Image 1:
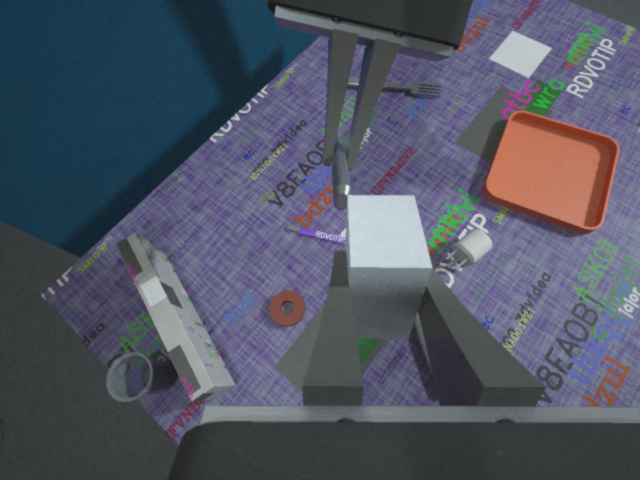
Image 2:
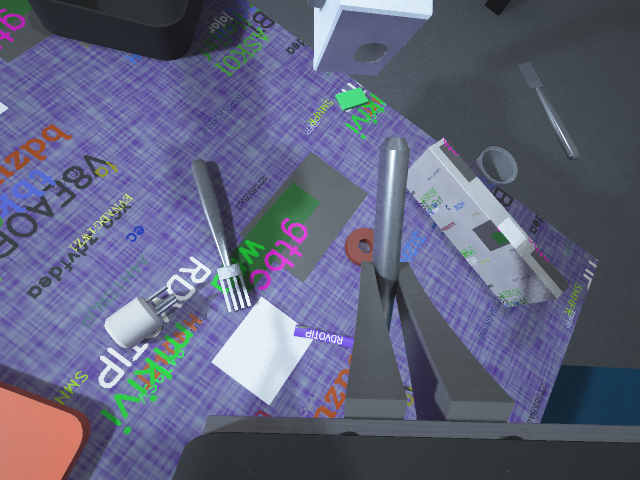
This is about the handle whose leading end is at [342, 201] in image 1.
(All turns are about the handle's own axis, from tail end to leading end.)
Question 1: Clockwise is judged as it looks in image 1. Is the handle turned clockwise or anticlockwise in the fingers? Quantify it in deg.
Anticlockwise, 9.3°

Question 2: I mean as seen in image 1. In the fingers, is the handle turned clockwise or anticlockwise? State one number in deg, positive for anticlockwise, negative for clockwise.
9.3
